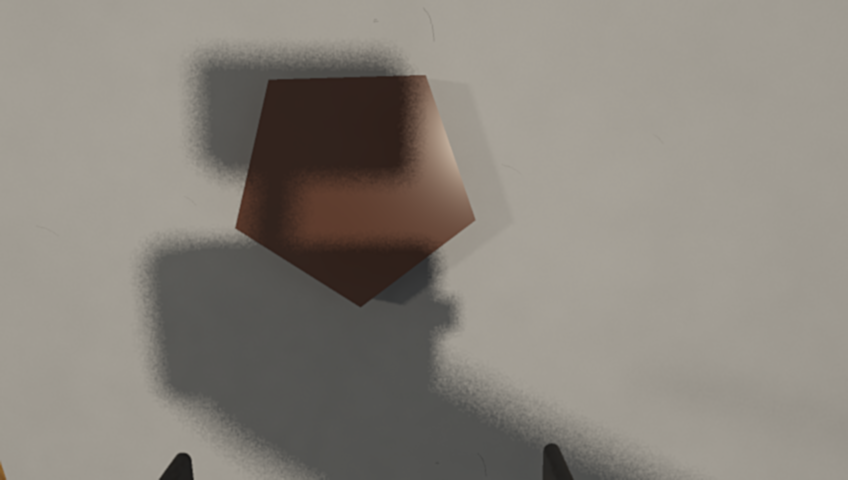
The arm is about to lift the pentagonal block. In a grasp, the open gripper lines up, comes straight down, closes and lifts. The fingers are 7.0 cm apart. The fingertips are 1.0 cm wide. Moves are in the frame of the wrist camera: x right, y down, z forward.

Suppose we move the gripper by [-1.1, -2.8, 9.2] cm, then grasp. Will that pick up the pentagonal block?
No

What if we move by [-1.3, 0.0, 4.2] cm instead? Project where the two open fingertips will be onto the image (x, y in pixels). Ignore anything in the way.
[211, 406] and [461, 400]

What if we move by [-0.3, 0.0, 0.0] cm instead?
[178, 471] and [525, 462]

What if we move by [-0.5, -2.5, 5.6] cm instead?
[256, 310] and [484, 306]
